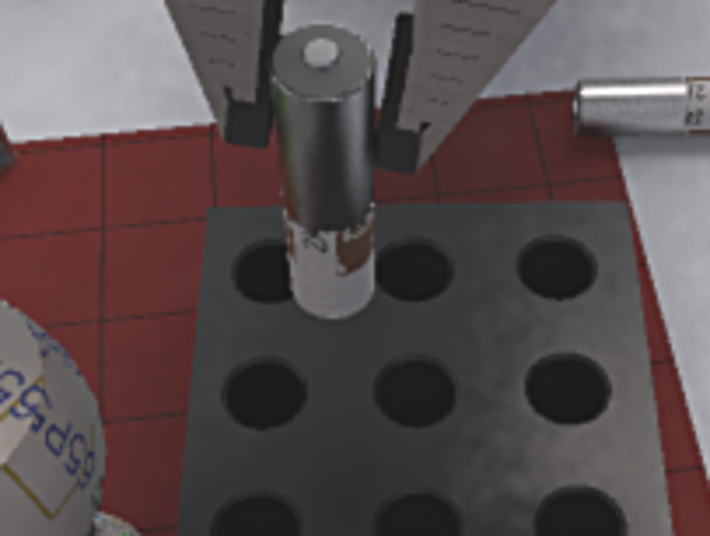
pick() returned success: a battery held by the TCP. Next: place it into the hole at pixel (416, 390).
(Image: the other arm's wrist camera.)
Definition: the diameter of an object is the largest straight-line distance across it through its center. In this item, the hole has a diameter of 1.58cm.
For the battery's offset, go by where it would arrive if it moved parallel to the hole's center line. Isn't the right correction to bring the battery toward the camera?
Yes
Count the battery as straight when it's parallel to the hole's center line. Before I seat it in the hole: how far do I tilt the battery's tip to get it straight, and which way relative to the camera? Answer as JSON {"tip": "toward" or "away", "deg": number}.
{"tip": "toward", "deg": 2}
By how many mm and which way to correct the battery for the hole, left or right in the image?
14.4 mm right
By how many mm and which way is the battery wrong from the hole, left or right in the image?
14.4 mm left
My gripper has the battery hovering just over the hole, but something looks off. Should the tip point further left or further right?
Further right.
